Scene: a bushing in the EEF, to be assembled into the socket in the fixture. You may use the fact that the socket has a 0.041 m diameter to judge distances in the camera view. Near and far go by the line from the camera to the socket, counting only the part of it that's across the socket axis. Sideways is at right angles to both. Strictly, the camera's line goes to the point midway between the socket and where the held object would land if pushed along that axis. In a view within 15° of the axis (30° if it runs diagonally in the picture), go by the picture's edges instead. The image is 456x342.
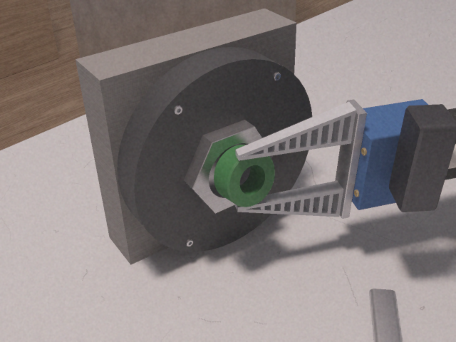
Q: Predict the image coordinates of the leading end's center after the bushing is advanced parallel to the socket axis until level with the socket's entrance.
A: (234, 169)
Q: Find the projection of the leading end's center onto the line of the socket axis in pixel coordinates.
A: (237, 173)
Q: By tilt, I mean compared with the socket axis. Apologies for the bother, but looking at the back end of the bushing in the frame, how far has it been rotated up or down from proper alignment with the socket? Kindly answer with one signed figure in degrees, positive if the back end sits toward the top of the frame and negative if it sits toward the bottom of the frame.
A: +6.6°
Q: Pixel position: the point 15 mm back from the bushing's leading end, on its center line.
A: (251, 179)
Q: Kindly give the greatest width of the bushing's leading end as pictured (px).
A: 57 px
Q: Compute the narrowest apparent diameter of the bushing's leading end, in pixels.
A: 43 px
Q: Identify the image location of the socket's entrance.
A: (234, 171)
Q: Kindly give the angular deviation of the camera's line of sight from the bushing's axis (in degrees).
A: 40.1°
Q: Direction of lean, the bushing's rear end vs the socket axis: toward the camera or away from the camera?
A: toward
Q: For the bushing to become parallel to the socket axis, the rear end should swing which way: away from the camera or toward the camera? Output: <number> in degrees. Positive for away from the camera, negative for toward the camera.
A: 8.0
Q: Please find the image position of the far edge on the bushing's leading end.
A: (254, 185)
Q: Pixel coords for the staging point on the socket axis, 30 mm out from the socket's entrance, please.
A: (262, 193)
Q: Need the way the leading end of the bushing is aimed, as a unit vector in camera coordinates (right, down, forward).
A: [-0.55, -0.31, 0.77]
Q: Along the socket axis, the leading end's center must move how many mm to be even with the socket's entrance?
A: 3.5 mm
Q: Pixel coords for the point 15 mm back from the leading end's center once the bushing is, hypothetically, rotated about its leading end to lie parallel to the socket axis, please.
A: (251, 183)
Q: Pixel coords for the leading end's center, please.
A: (237, 172)
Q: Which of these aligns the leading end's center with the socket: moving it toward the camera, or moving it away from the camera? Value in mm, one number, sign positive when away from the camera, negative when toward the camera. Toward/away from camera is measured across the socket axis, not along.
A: 0.9
